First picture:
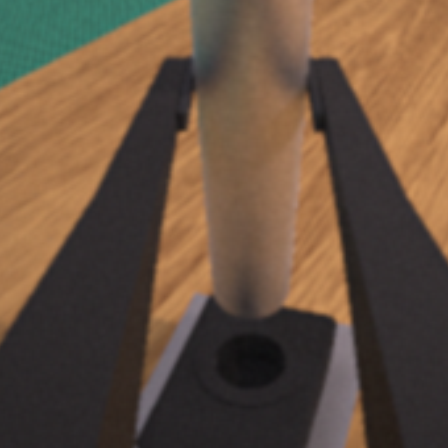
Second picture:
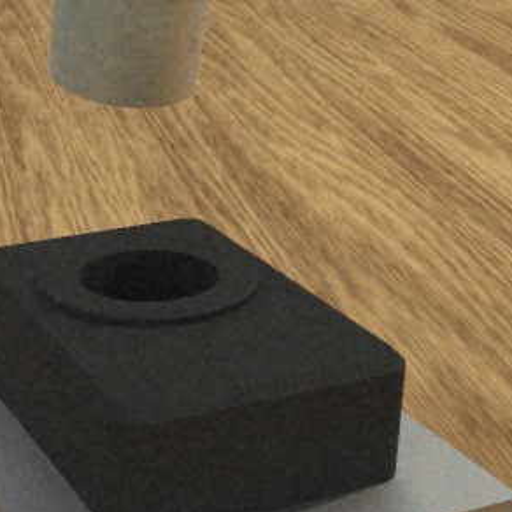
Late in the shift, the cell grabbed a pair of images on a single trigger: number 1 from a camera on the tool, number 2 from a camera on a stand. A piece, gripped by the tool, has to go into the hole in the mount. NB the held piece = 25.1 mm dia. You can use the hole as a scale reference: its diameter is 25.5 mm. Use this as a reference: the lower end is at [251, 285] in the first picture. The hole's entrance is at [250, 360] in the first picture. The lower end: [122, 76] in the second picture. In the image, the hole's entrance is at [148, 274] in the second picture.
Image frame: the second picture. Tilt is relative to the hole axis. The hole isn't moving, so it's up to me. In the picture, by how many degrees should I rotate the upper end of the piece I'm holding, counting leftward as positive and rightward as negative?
7°

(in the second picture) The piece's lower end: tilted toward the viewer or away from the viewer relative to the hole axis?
away

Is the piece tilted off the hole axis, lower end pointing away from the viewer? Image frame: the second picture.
yes

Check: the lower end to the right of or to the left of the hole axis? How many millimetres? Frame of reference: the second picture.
4 mm left

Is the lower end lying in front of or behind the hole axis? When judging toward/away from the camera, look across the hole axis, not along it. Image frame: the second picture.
behind

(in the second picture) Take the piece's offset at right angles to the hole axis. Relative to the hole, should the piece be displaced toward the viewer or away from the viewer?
Toward the viewer
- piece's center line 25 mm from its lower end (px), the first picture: [251, 243]
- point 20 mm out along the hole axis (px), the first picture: [250, 326]
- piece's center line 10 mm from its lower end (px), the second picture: [129, 18]
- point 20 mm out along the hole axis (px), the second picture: [147, 164]
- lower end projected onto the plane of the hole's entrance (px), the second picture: [125, 264]
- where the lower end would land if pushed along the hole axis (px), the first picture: [251, 345]
